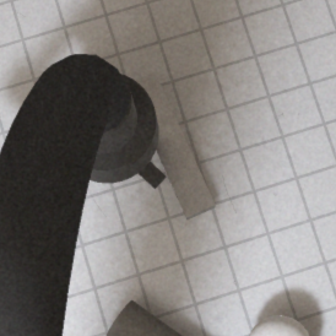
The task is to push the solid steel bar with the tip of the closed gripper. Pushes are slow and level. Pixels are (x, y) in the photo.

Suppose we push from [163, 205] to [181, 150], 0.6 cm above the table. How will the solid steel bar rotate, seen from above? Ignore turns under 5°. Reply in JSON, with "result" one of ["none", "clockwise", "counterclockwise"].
{"result": "counterclockwise"}
